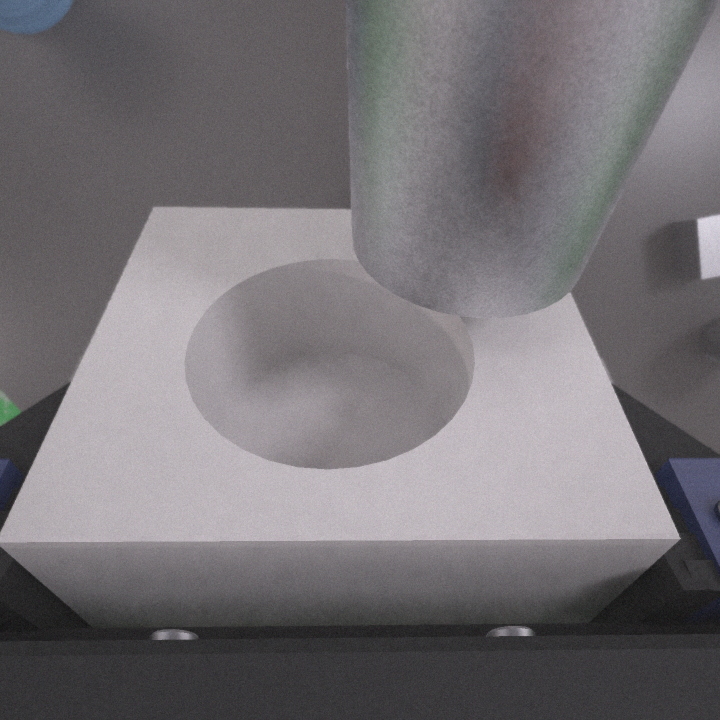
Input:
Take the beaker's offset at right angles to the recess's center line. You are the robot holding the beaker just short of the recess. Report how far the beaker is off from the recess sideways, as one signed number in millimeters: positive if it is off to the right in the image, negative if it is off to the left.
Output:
+18 mm

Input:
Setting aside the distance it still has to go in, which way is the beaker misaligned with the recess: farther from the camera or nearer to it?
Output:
Farther
